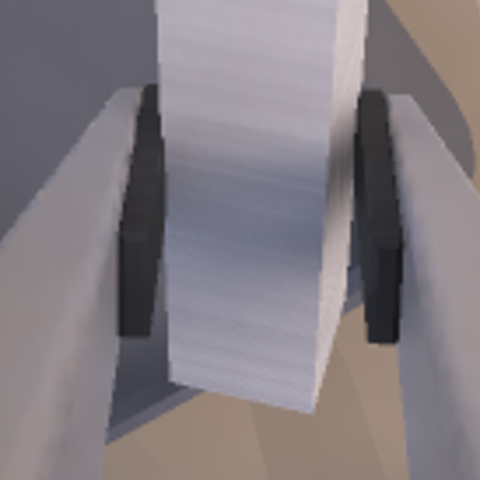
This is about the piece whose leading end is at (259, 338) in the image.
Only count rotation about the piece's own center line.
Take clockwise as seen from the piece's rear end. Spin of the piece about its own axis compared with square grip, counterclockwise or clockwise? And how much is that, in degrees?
13° clockwise
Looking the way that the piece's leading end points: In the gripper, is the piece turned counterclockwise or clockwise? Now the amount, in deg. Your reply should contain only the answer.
13° clockwise
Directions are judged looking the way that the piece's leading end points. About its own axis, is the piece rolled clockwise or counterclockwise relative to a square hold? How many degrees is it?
13° clockwise
